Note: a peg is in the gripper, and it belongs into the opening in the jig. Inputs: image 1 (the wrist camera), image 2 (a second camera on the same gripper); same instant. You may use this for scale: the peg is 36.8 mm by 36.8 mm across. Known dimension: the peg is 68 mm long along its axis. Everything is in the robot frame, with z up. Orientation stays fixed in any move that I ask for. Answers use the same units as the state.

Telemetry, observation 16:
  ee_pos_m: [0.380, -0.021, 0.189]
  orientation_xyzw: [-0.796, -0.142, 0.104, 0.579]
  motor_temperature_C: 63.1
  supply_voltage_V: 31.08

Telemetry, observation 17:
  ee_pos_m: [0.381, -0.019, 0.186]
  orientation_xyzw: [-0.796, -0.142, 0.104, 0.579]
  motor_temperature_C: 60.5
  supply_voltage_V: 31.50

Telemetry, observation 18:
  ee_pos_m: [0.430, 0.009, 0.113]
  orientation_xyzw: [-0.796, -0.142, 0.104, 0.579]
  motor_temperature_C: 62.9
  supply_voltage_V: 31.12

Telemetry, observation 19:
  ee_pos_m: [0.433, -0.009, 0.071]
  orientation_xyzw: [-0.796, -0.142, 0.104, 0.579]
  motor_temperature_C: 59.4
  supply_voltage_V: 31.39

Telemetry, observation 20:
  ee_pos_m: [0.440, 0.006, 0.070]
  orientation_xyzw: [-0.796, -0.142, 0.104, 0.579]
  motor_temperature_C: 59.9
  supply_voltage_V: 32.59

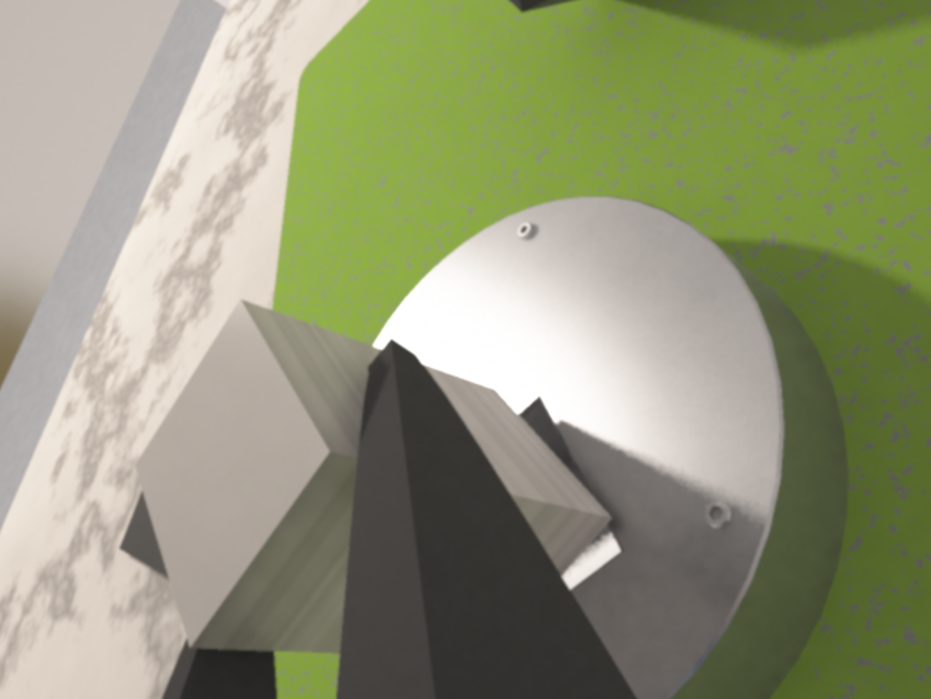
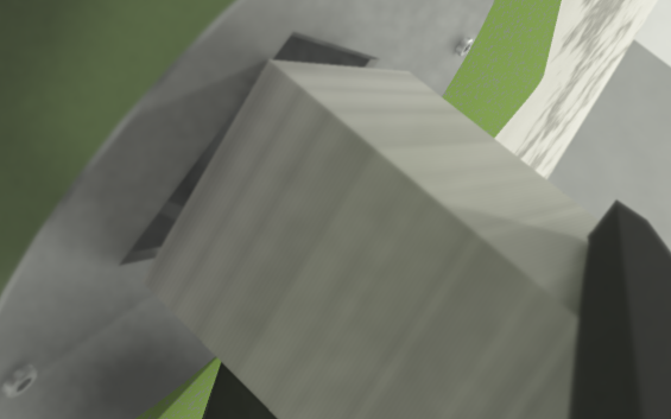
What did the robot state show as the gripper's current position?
[0.440, 0.006, 0.070]
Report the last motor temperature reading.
59.9 C
